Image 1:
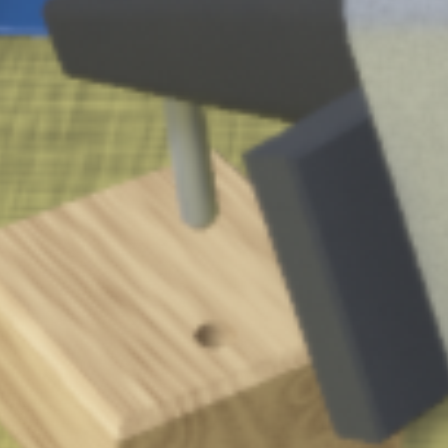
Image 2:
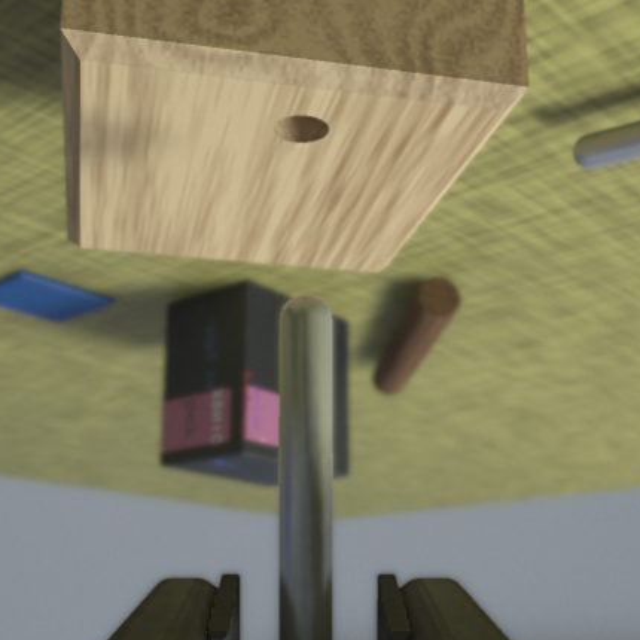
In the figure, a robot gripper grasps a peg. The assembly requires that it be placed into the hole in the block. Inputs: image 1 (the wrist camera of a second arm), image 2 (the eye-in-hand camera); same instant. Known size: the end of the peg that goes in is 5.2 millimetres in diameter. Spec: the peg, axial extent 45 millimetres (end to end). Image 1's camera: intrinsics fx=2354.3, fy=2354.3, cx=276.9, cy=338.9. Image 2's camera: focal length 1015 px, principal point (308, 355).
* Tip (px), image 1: (201, 227)
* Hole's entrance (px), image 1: (215, 335)
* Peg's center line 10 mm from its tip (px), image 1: (191, 160)
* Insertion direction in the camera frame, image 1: [0.02, 0.78, 0.63]
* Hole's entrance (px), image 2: (301, 129)
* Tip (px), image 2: (305, 295)
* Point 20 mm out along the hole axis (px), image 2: (300, 315)
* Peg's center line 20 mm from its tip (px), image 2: (305, 500)
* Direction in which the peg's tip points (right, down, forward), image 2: [0.00, -0.99, 0.16]
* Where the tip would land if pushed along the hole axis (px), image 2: (306, 134)
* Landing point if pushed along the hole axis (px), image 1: (206, 333)

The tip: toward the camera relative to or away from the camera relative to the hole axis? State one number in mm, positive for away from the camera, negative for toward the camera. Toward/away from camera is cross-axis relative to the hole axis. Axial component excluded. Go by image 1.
+0.4

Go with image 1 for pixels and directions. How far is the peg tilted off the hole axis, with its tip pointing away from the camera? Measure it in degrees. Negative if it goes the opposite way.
-5

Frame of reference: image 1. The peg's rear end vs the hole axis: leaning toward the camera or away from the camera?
Away

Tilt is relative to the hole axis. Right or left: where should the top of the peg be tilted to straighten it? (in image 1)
right

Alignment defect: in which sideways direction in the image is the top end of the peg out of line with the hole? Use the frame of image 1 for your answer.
Left
